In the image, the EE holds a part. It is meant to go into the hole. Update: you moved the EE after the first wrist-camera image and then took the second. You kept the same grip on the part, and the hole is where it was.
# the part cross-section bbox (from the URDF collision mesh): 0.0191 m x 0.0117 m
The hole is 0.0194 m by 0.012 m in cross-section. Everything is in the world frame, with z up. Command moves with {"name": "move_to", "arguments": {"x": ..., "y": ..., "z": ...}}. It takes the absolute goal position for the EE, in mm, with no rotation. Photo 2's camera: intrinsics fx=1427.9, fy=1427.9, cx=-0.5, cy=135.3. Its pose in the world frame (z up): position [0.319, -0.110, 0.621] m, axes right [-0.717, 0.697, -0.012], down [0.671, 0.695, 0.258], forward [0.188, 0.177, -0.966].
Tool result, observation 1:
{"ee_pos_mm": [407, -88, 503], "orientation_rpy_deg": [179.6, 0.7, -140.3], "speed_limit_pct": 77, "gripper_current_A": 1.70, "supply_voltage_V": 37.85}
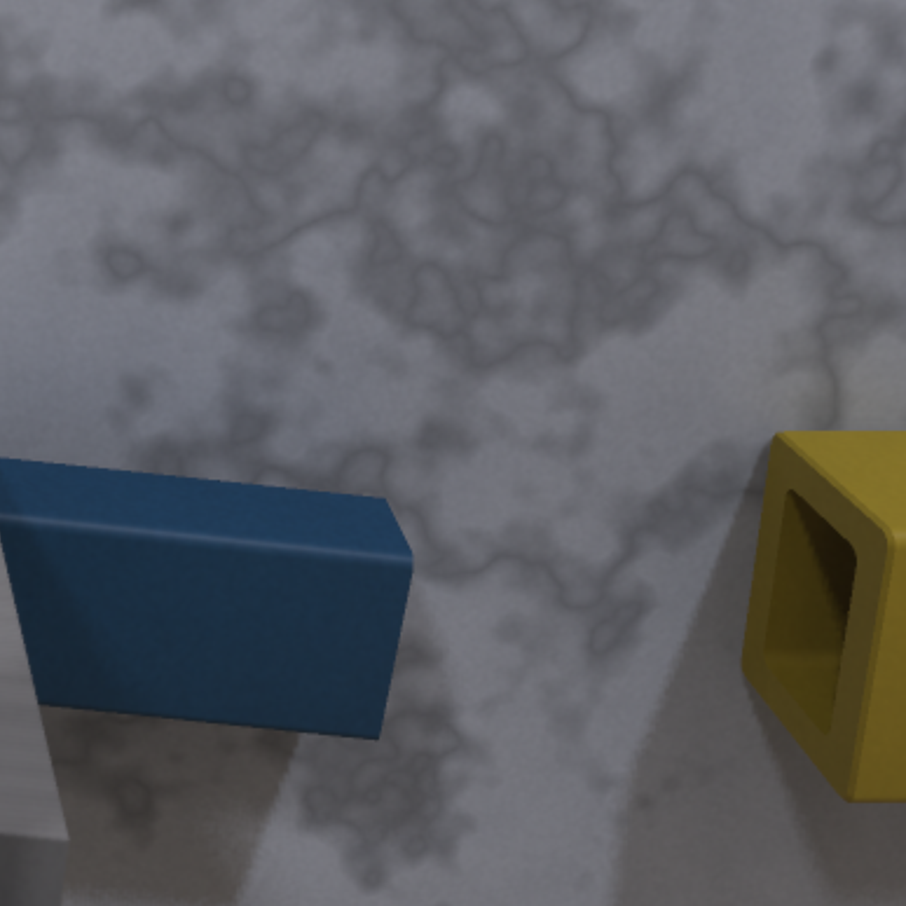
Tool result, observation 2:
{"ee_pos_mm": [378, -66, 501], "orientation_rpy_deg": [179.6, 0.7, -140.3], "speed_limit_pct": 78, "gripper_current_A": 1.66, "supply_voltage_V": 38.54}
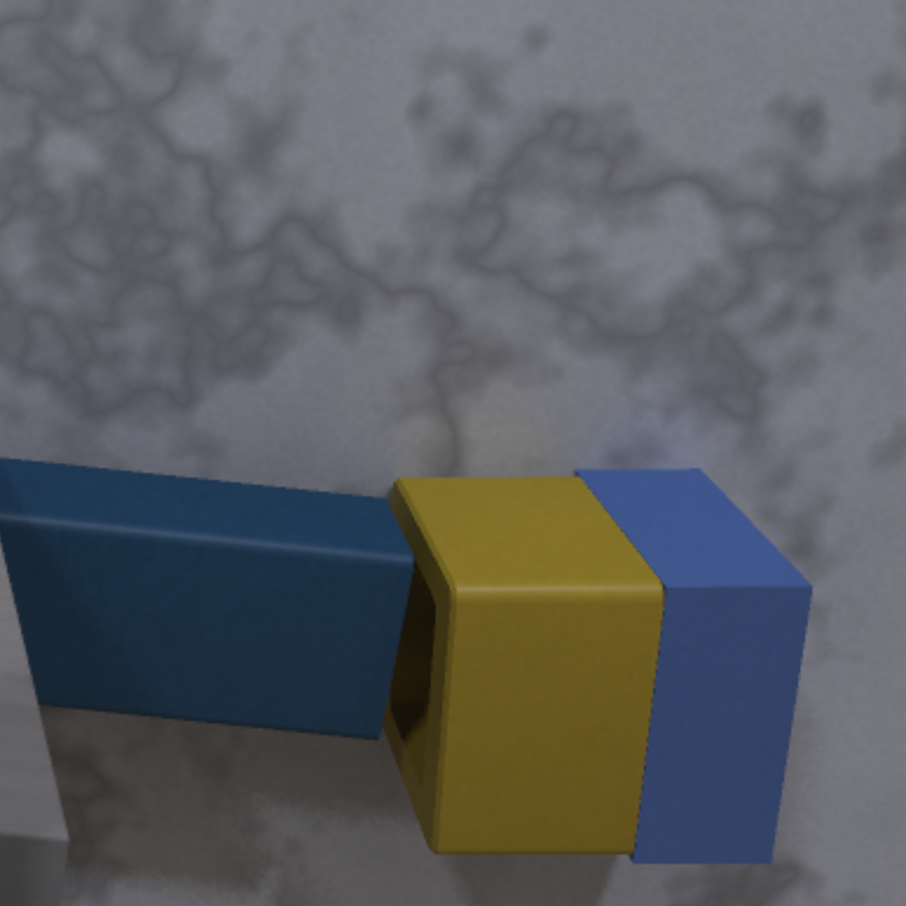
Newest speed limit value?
78%

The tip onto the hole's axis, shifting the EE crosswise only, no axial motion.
{"name": "move_to", "arguments": {"x": 380, "y": -63, "z": 502}}

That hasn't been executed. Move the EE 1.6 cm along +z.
{"name": "move_to", "arguments": {"x": 378, "y": -66, "z": 517}}

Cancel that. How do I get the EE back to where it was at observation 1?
{"name": "move_to", "arguments": {"x": 407, "y": -88, "z": 503}}
